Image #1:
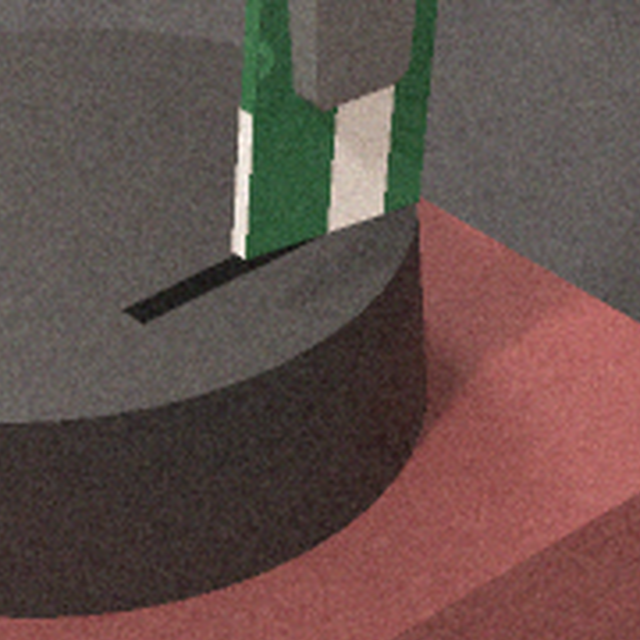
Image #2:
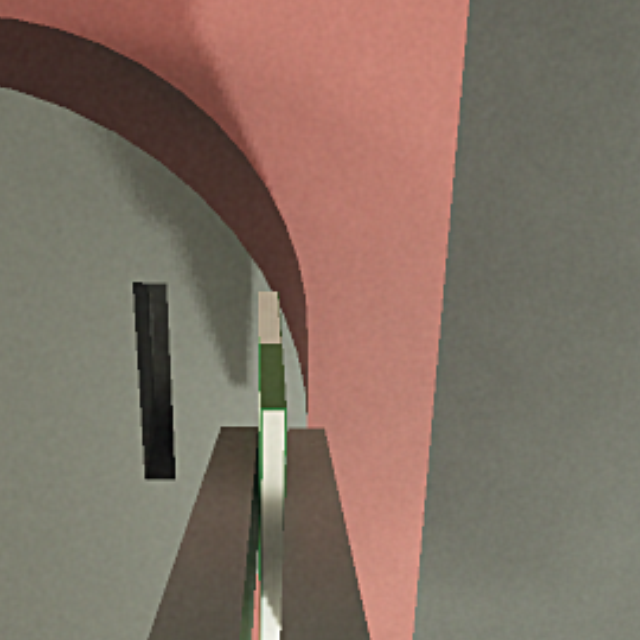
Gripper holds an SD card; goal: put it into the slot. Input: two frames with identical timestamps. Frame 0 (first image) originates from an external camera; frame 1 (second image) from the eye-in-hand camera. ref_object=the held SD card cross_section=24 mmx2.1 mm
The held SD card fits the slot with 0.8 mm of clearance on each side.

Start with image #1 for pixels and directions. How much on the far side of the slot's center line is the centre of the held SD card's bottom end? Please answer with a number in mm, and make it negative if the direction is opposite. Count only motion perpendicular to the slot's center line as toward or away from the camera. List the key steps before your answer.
Image #1: leading end at (327, 227), slot at (225, 271)
Image #2: leading end at (268, 400), slot at (155, 386)
Let g be the gap along the axis, d the offset away from image #1's camera, and s the offset to the right in image #1
s ≈ 11.2 mm
In image #1 it looks 3.9 mm out along the axis: 0.84 g + 0.54 d - 0.01 s = 3.9
In image #2 it looks 11.9 mm across the axis (right is positive): -0.91 d + 0.41 s = 11.9
Solving: g = 9.9 mm, d = -8.0 mm
Final answer: -8.0
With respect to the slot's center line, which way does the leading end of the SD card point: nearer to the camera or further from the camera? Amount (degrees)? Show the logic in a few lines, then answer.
If it were straight, the SD card would be seen about 58° from end-on
It's seen about 61° from end-on
Its rear end leans 61 - 58 = 3° further from the camera, so its leading end points nearer to the camera
Final answer: 3° nearer
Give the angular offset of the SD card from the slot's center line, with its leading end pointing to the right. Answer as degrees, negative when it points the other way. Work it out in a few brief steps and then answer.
Leading end at (327, 227)
10 mm back along its center line: (334, 141)
If it were straight, that would be at (321, 144)
The difference has a component of 12.9 px to the right
At about 9.75 px/mm, that's 12.9 / 9.75 = 1.3 mm
Its rear end leans asin(1.3 / 10) = 7° that way, so its leading end points to the left
Final answer: -7
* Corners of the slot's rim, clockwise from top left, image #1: (120, 310), (304, 220), (326, 234), (143, 324)
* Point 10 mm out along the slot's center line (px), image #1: (217, 191)
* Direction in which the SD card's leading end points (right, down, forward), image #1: [-0.16, 0.77, 0.62]
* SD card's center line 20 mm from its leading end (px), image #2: (270, 481)
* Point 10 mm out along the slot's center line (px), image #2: (145, 430)
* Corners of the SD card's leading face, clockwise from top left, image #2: (258, 291), (278, 291), (277, 501), (258, 502)
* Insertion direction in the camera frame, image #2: [0.01, -0.55, 0.83]
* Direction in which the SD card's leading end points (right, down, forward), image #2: [-0.04, -0.43, 0.90]
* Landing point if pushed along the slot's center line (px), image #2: (270, 357)
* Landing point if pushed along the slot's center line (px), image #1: (333, 306)
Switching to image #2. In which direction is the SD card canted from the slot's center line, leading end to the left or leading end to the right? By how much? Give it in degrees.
1° left
